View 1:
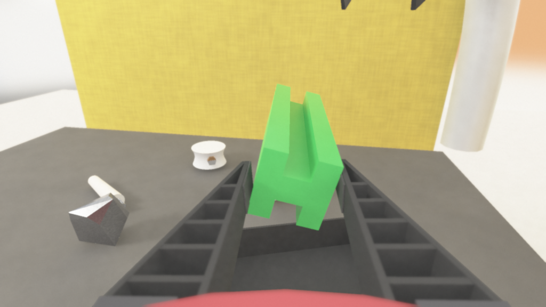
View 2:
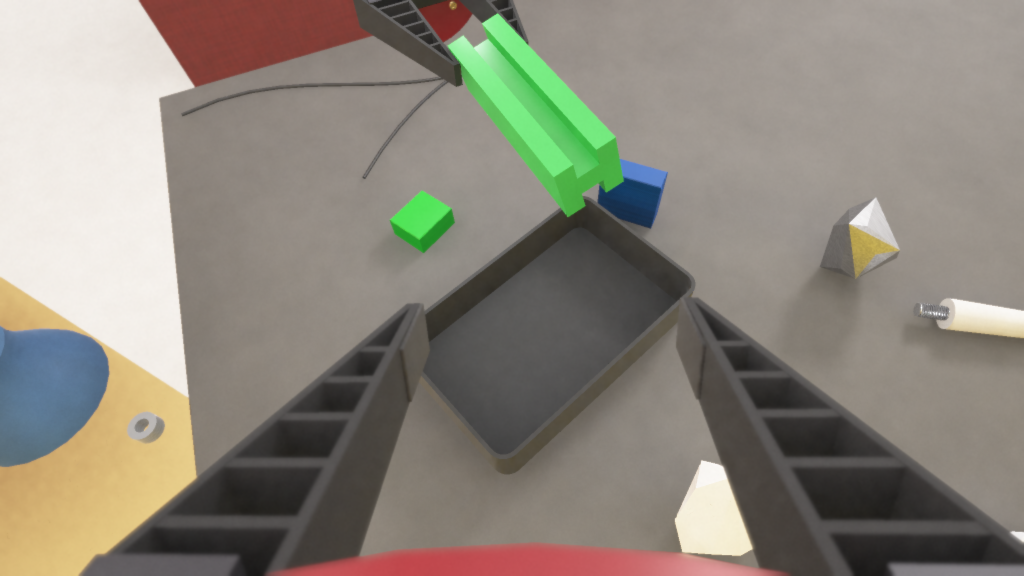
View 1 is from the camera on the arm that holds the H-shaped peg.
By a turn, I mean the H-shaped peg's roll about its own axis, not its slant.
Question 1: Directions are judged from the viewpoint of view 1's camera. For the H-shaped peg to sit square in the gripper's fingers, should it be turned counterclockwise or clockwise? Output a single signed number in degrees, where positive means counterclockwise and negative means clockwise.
17
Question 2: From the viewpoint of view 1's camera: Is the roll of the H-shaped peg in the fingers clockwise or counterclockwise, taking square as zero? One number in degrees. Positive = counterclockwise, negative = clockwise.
-17
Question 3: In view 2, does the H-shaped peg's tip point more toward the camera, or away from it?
toward
